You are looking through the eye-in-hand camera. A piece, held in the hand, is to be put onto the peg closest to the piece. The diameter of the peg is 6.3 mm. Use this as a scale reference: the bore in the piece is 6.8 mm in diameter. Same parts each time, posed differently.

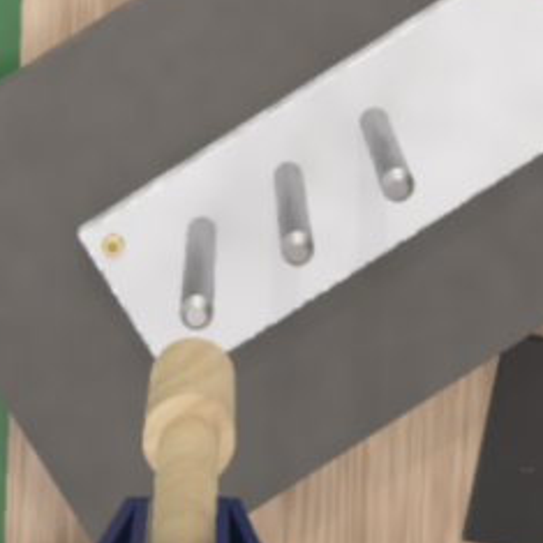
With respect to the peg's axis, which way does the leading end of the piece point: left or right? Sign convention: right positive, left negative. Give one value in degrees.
0
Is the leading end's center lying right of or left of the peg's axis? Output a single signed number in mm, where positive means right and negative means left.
0.0
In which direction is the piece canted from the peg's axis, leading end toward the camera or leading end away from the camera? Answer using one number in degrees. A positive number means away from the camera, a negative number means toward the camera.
0
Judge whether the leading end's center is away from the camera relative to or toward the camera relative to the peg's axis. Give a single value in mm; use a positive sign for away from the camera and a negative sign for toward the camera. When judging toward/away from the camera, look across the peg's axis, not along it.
0.0
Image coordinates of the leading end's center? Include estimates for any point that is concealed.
(192, 378)

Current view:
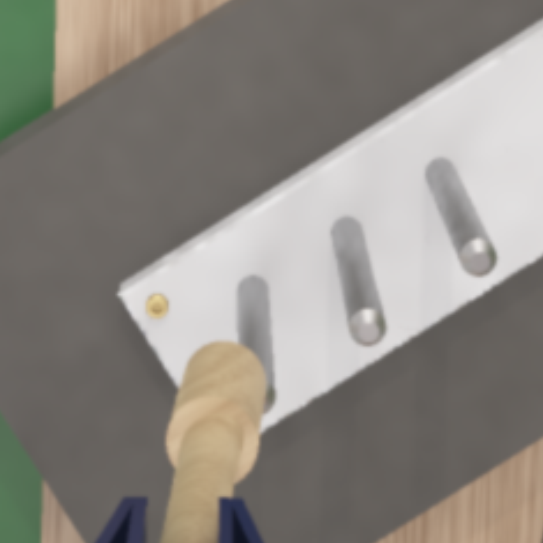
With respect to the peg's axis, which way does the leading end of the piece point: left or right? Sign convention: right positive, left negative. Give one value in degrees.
5
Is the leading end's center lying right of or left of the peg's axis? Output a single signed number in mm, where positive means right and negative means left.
-5.3
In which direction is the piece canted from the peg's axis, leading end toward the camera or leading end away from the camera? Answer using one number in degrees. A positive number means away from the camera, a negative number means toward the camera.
2
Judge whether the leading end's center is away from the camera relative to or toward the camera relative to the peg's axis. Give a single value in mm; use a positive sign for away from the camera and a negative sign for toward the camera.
-4.0
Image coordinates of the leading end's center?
(224, 381)

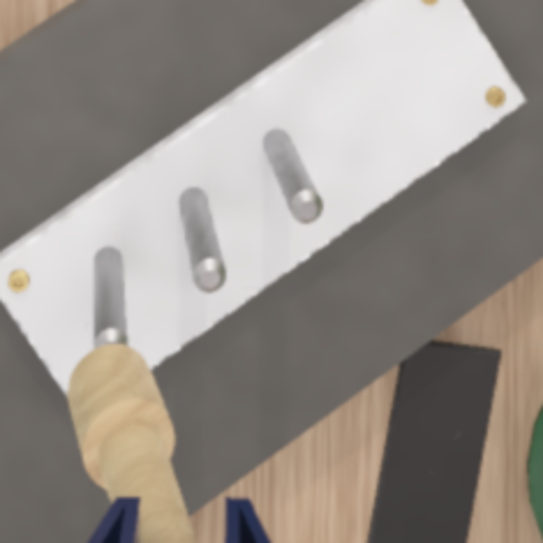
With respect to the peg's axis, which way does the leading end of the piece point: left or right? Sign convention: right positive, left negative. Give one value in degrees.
-8
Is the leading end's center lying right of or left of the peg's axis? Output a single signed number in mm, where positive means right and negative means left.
-0.5
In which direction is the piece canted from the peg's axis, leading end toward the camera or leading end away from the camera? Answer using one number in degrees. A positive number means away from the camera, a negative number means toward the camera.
0
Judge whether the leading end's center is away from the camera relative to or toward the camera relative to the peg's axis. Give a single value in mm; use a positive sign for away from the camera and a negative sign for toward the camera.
-5.9
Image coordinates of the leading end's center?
(109, 385)

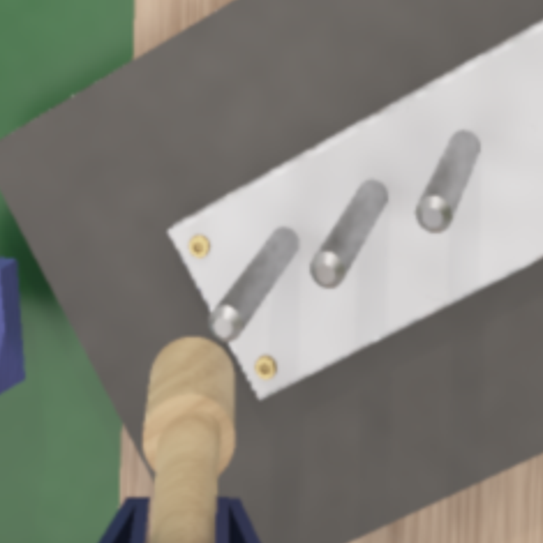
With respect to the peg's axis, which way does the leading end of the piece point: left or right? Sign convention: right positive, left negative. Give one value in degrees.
-18
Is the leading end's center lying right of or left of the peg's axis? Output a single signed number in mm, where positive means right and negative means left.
-0.2
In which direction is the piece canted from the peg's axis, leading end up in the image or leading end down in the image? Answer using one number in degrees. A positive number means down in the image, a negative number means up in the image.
0
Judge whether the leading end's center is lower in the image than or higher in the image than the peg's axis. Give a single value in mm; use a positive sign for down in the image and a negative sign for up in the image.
1.8
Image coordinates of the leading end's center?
(192, 378)
